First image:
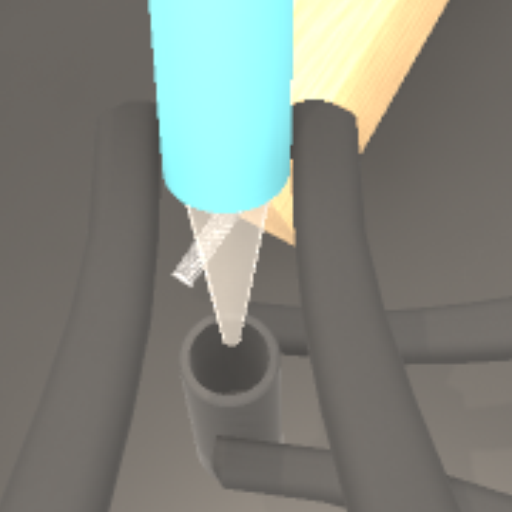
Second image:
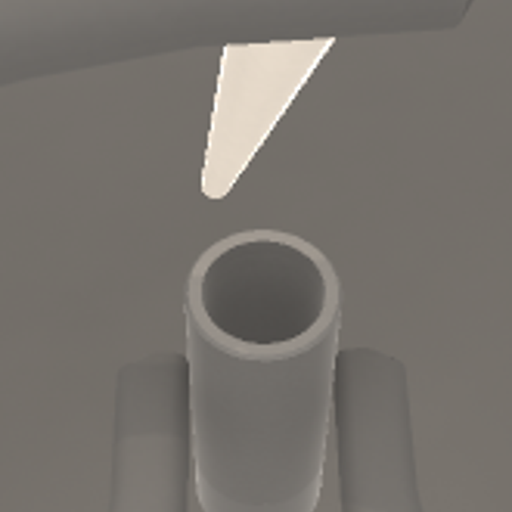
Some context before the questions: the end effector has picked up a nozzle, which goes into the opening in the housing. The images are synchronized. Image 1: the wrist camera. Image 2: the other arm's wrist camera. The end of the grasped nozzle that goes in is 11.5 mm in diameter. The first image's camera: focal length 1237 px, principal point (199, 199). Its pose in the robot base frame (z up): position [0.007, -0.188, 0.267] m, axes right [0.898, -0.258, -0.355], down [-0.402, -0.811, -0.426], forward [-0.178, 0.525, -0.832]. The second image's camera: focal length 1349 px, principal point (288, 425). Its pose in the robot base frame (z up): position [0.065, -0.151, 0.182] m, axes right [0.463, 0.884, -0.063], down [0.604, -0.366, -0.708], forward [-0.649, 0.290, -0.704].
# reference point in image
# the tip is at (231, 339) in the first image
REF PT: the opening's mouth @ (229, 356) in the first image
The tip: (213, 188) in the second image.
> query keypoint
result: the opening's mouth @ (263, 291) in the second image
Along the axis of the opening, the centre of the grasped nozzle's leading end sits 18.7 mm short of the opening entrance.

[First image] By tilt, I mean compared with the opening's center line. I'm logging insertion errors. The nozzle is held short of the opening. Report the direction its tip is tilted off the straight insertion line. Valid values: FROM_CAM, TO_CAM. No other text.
TO_CAM

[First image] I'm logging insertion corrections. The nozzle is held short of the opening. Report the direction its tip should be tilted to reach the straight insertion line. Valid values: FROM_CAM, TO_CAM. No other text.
FROM_CAM

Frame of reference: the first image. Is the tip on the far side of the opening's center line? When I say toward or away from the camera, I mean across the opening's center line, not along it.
no

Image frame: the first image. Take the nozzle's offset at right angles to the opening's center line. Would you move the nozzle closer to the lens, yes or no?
No

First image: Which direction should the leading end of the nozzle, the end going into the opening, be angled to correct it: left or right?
right

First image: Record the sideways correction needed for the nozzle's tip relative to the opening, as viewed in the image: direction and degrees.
Right, 3°
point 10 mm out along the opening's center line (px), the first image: (226, 331)
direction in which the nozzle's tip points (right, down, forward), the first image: [0.04, 0.71, 0.71]
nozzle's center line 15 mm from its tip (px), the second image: (263, 66)
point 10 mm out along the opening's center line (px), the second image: (265, 230)
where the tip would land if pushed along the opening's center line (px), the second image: (217, 308)
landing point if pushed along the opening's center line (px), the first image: (236, 387)

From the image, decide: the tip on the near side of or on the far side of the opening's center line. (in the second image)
near side

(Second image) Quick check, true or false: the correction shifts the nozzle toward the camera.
False
